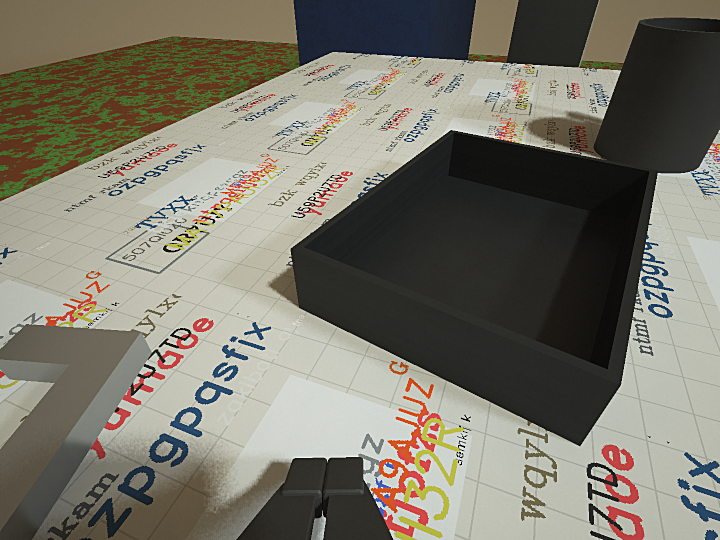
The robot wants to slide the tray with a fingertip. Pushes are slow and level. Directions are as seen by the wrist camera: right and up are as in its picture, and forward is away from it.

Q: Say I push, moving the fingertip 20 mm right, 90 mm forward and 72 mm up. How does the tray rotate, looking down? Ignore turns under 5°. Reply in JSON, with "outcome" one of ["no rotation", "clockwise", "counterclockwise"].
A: {"outcome": "clockwise"}

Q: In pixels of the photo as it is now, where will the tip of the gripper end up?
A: [381, 239]

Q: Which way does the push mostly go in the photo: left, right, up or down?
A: up
